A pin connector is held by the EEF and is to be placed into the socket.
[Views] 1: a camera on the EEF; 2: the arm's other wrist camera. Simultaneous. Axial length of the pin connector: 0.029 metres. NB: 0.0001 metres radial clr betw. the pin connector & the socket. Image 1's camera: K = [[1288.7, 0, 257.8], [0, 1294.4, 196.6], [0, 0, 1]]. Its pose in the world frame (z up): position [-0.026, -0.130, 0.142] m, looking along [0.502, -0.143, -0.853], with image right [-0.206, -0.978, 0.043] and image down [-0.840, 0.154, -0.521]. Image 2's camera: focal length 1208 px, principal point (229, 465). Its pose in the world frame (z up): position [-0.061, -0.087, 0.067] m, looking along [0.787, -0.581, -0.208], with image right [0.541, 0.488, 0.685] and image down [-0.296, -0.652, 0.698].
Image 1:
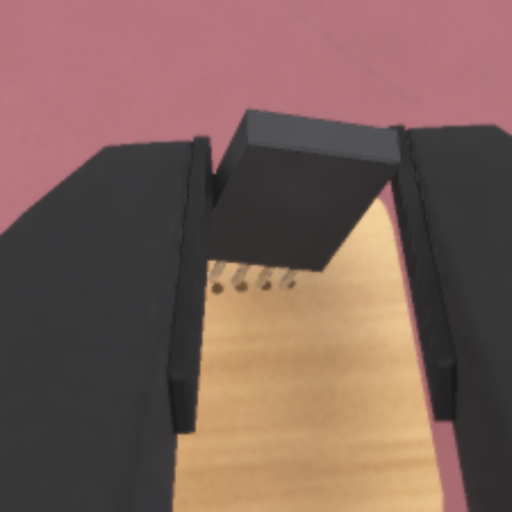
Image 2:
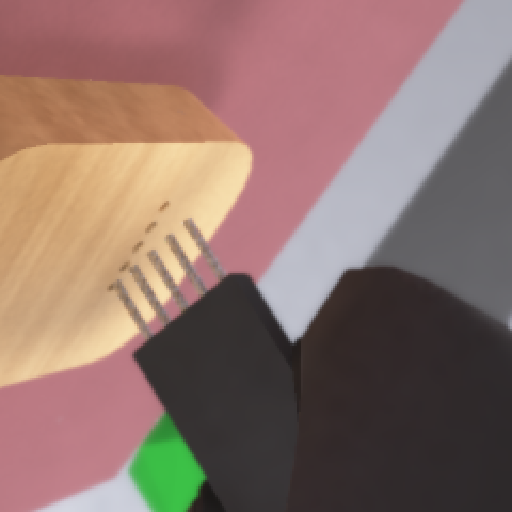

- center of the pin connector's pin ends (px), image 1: (235, 281)
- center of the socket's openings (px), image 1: (241, 286)
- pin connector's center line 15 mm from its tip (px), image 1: (277, 213)
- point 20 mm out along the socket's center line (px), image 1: (248, 185)
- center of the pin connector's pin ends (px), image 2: (150, 252)
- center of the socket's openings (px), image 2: (138, 247)
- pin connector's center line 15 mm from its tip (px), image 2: (229, 380)
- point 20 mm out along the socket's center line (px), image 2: (279, 386)
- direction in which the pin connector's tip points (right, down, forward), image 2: [-0.52, -0.85, 0.13]
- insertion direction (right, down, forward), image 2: [-0.68, -0.70, 0.21]
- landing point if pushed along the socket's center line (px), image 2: (140, 242)
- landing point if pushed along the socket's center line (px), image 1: (235, 287)
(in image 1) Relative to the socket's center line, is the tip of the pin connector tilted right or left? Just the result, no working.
left
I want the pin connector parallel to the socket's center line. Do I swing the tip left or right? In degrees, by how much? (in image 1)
right, 14°
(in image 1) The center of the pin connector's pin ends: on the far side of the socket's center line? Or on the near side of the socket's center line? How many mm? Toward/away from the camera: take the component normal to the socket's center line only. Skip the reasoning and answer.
0 mm
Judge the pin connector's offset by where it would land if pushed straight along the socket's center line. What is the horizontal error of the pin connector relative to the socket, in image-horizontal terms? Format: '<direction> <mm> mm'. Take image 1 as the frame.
left 1 mm
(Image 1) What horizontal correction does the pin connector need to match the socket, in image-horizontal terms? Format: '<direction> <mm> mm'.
right 1 mm
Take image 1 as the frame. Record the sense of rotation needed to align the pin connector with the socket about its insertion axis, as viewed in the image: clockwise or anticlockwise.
anticlockwise
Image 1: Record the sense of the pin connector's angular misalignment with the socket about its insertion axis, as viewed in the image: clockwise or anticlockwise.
clockwise
